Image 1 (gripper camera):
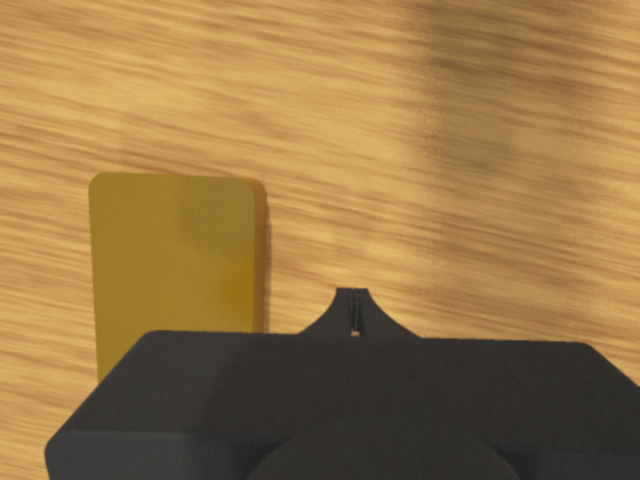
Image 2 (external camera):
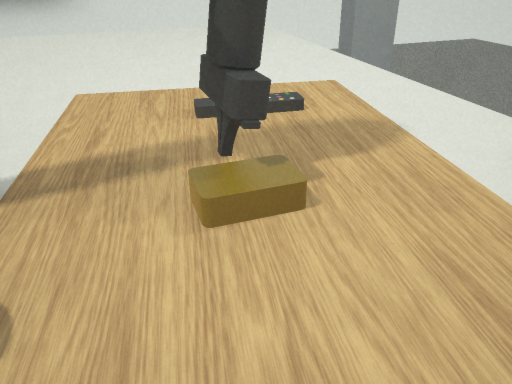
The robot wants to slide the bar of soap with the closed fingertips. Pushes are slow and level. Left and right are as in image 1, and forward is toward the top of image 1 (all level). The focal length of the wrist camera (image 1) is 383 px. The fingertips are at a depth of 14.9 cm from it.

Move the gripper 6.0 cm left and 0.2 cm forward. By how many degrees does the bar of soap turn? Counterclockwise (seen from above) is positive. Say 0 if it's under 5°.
0

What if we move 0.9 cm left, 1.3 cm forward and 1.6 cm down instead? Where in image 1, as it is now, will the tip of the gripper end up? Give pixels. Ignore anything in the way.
(327, 260)
